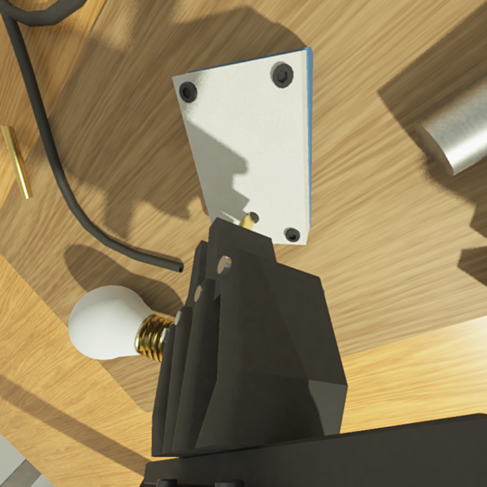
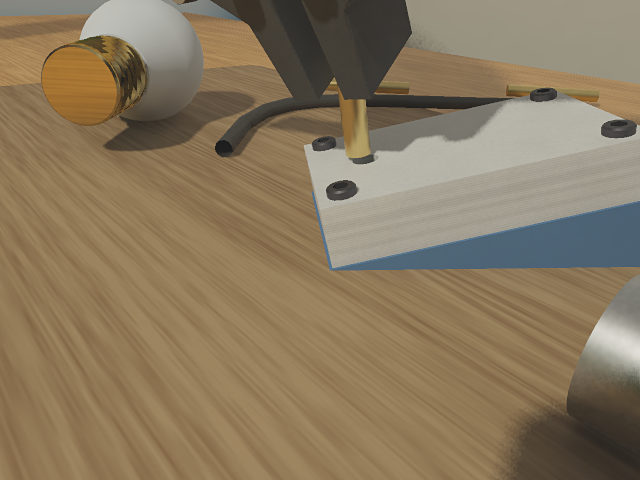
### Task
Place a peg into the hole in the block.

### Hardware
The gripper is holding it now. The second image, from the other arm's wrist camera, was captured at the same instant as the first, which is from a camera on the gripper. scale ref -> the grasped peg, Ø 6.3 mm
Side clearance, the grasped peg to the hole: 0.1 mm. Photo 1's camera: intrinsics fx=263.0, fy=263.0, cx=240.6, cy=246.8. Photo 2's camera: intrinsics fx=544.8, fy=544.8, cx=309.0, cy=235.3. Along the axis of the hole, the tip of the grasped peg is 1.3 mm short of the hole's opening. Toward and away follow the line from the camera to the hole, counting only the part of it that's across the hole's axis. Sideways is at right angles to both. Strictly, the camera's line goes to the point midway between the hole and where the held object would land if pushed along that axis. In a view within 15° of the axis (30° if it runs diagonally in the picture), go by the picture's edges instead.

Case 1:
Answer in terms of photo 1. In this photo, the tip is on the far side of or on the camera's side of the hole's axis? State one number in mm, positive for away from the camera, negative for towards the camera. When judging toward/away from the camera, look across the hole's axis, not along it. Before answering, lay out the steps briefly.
Photo 1: tip at (248, 221), hole at (252, 217)
Photo 2: tip at (358, 153), hole at (365, 159)
Let g be the gap along the axis, d the offset away from photo 1's camera, and s the offset to the right in photo 1
s ≈ -1.0 mm
In photo 1 it looks 2.4 mm out along the axis: 0.57 g + 0.82 d + 0.01 s = 2.4
In photo 2 it looks 1.8 mm out along the axis: 0.94 g + 0.15 d - 0.31 s = 1.8
Solving: g = 1.3 mm, d = 2.1 mm
Final answer: 2.1
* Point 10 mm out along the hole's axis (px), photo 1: (246, 229)
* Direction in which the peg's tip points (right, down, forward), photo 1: [0.28, -0.56, 0.78]
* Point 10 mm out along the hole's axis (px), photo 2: (358, 120)
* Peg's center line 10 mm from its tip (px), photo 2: (353, 114)
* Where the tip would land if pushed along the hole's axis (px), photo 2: (359, 157)
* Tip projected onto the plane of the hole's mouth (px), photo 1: (248, 220)

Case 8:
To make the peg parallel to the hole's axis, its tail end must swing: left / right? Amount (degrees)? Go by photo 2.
Left, 3°

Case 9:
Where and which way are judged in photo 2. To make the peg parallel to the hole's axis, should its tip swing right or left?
Right

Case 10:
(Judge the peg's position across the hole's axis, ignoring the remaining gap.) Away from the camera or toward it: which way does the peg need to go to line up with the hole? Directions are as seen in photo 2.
toward

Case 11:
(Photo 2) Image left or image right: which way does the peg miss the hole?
Image left

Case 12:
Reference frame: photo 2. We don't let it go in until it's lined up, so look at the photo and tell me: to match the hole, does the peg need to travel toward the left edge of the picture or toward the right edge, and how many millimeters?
Toward the right edge, 1.5 mm
